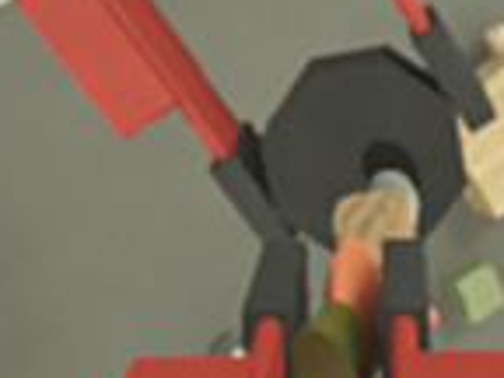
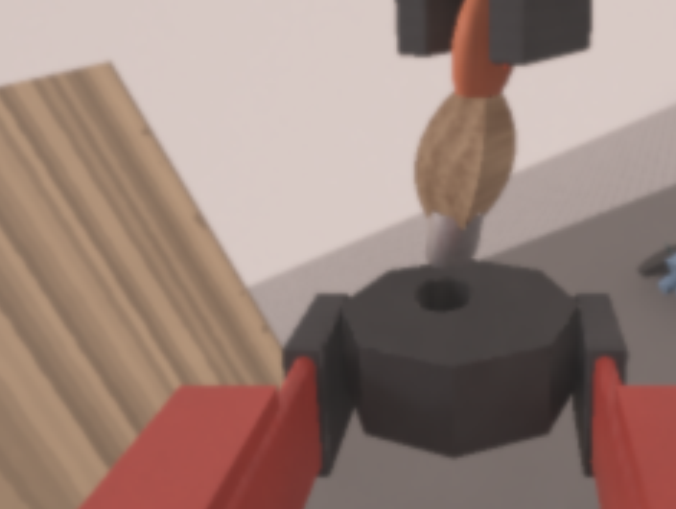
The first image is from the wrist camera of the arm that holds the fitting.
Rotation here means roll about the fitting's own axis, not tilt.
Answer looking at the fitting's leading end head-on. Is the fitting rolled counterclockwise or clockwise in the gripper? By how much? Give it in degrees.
Clockwise, 10°
